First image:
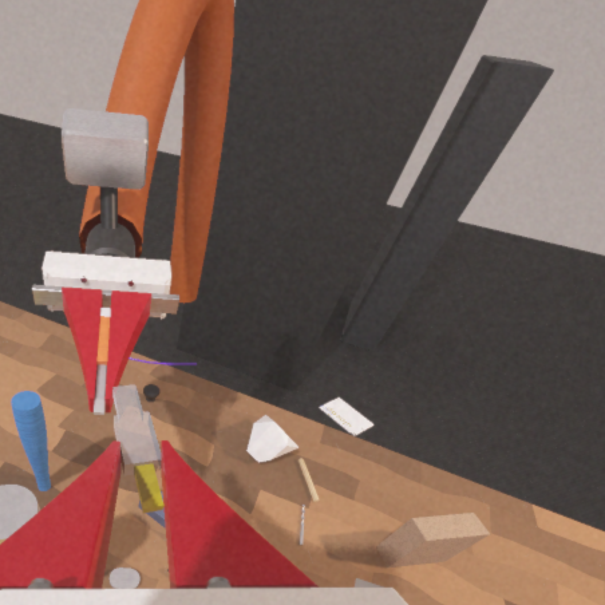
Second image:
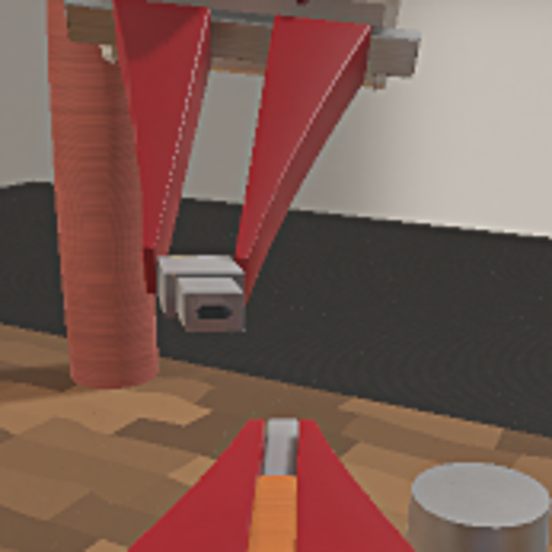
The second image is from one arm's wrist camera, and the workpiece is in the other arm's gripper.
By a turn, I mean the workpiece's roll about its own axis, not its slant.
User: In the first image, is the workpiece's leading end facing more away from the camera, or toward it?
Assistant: Away

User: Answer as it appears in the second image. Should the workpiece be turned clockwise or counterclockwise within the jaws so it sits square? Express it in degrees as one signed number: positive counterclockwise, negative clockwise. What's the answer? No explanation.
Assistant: -5

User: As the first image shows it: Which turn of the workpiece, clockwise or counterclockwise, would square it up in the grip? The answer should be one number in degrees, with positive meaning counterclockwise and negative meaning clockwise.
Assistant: +5
